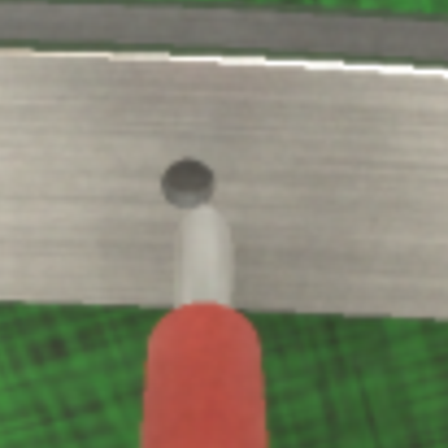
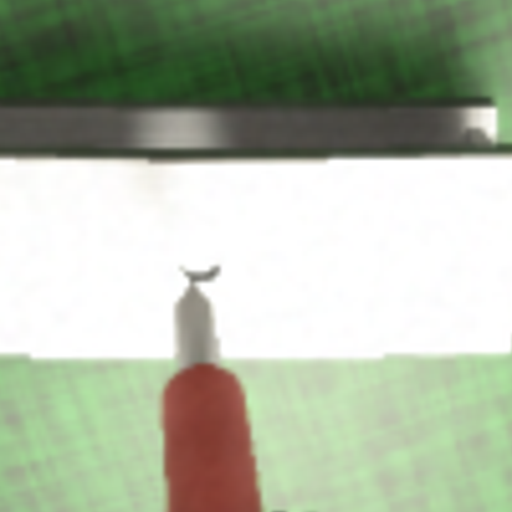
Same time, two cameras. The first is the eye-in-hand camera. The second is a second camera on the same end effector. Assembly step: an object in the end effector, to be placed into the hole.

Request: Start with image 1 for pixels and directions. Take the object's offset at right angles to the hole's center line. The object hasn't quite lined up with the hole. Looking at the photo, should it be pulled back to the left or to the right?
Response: It should be pulled back to the left.
